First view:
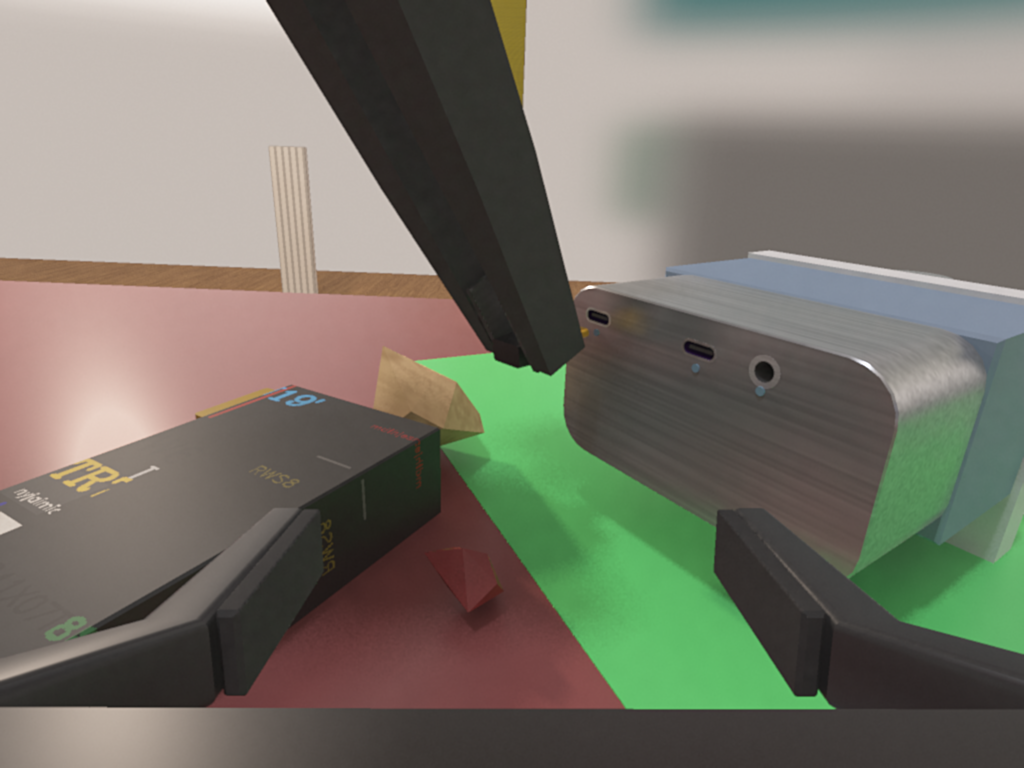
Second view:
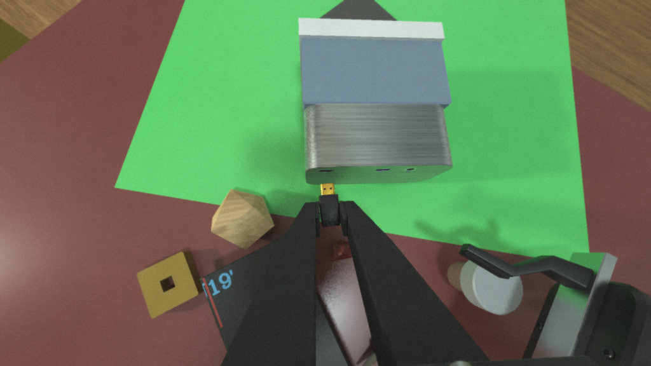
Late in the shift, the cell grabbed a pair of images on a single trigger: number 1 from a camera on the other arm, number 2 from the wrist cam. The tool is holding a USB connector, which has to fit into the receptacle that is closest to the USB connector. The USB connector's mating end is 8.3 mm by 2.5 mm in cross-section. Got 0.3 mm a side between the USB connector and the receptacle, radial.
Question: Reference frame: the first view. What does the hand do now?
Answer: Tilt the USB connector's tail end 6° toward the top of the picture, pivoting on its tip. Twist it 3° clockwise, as seen from its tail end. Move the USB connector 2.6 mm toward the top of the picture. Then slide it straight in.
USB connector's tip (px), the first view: [578, 330]
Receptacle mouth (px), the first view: [598, 317]
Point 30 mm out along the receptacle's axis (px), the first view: [508, 331]
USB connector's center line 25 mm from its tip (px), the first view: [506, 353]
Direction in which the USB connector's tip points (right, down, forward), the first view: [0.78, -0.28, 0.56]
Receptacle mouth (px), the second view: [326, 170]
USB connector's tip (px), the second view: [327, 183]
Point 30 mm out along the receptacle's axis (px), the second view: [328, 221]
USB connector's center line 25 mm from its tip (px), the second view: [331, 225]
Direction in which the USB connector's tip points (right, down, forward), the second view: [-0.09, -0.99, 0.13]
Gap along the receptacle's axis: 7.1 mm
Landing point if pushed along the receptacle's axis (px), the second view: [326, 171]
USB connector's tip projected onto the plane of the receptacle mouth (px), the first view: [598, 326]
